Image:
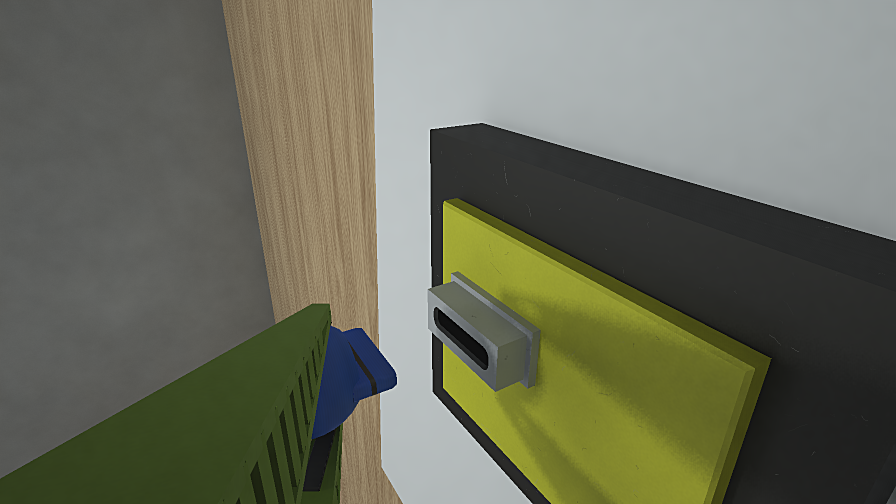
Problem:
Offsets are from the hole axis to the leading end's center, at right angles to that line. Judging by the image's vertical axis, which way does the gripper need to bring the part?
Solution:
Down

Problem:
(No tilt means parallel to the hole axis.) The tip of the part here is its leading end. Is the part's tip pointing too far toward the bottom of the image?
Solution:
Yes

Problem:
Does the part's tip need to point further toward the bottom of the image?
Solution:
No

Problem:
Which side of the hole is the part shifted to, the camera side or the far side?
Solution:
The far side, 2.9 mm.

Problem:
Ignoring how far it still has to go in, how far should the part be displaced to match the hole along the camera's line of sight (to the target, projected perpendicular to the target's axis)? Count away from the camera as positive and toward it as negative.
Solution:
-2.9 mm
